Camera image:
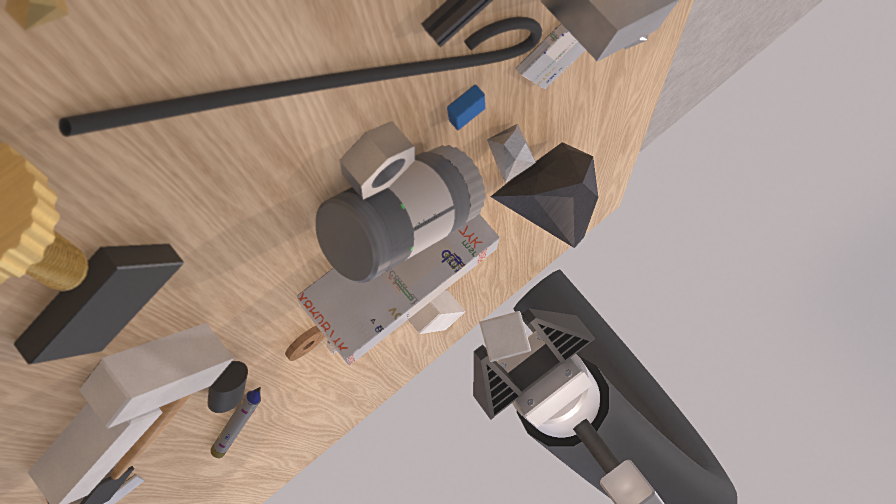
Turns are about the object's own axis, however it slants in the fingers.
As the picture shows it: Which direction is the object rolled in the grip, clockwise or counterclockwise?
Clockwise

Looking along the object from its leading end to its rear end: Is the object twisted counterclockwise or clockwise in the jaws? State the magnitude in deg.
23° clockwise

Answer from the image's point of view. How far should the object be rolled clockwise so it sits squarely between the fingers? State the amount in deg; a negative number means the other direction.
-23
